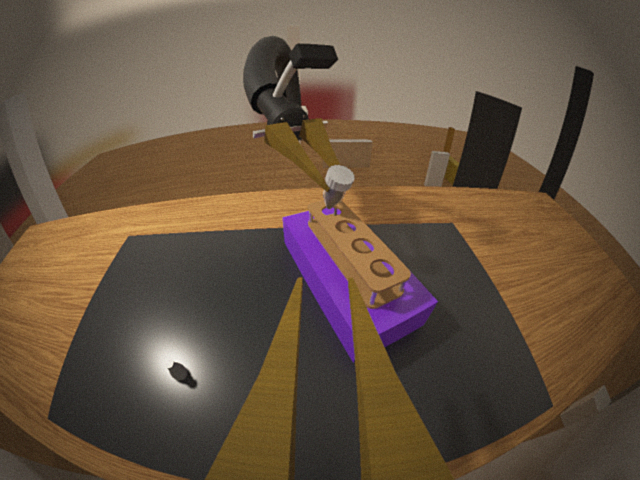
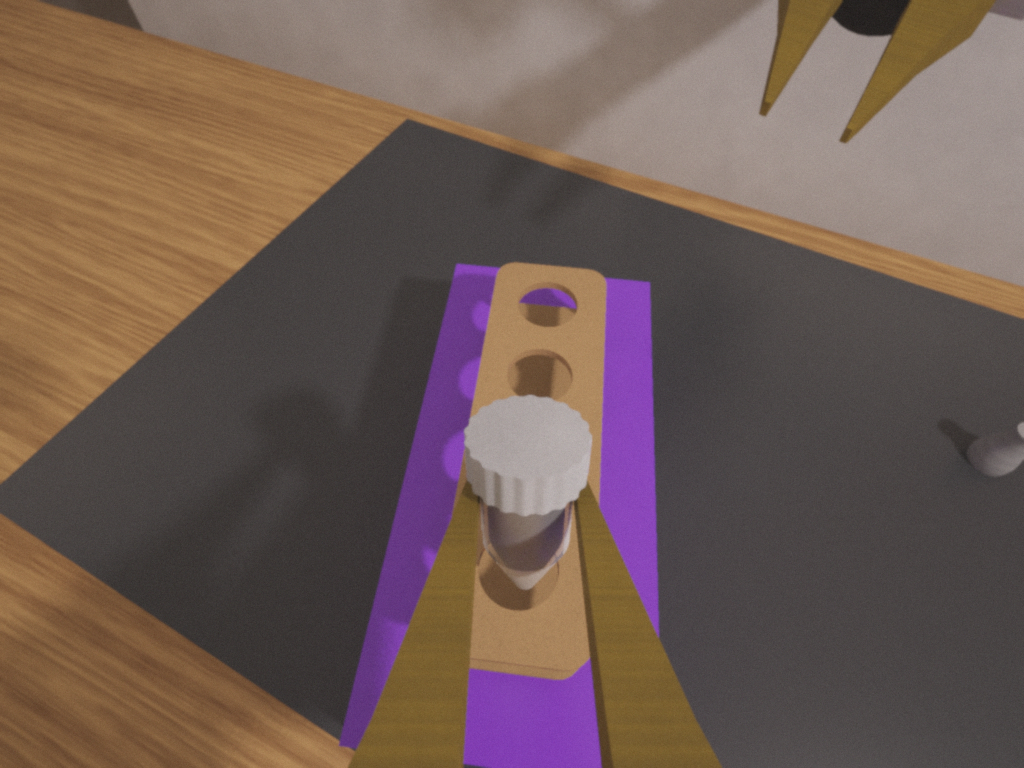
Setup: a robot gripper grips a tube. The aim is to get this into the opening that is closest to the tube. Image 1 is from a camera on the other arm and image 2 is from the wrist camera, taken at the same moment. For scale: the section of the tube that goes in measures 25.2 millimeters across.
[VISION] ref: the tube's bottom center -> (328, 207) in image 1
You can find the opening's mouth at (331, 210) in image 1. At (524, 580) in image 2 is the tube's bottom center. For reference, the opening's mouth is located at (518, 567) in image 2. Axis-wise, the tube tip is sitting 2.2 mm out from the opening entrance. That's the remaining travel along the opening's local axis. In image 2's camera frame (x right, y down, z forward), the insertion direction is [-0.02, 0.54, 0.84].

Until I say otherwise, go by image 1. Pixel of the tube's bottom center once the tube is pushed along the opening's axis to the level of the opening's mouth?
(328, 209)
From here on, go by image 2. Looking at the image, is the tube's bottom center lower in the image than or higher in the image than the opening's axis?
Lower
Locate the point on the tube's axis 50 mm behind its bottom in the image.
(527, 465)
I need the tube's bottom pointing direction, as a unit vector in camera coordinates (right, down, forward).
[0.00, 0.81, 0.59]
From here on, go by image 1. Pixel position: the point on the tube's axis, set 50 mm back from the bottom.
(338, 181)
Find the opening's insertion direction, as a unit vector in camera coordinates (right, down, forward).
[-0.02, 0.76, 0.65]
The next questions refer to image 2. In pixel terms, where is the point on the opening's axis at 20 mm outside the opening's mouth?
(520, 549)
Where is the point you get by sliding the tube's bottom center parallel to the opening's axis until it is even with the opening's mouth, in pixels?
(524, 582)
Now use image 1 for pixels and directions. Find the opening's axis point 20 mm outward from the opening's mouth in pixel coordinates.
(332, 197)
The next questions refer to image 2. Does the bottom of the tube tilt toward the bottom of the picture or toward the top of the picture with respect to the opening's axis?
Down
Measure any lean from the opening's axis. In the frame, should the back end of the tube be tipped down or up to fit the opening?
down
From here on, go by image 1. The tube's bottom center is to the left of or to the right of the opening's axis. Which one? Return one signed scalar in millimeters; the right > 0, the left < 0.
-4
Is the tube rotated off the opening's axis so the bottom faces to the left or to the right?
Left
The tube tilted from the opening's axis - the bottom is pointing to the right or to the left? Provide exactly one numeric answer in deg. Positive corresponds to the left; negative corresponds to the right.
+12.4
